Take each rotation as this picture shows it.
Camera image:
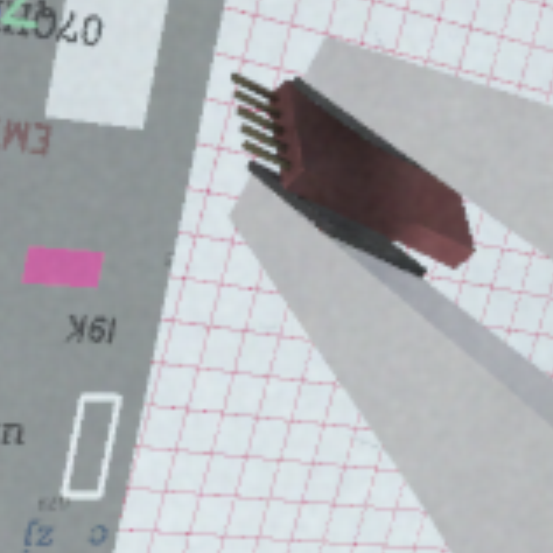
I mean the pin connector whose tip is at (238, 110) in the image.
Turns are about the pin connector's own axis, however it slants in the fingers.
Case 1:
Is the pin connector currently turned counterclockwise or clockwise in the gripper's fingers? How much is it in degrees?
clockwise, 29°
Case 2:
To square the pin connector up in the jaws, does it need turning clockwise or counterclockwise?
counterclockwise
